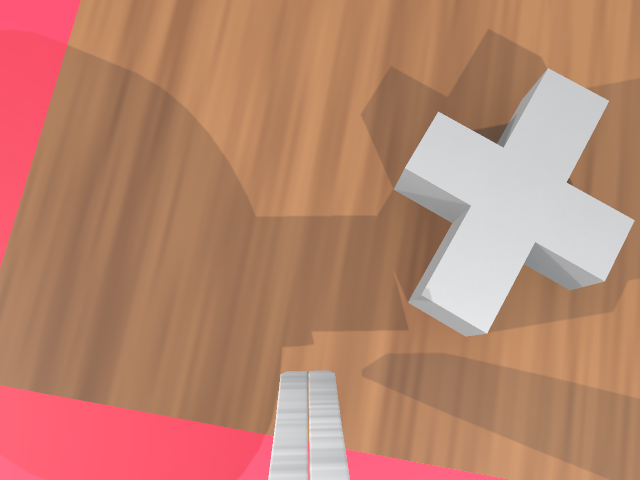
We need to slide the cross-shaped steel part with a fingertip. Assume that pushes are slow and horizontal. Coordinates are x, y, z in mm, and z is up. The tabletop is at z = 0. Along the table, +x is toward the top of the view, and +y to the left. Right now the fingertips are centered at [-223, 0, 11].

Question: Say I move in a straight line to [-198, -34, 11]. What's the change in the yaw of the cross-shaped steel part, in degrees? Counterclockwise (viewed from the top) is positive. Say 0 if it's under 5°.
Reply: 0
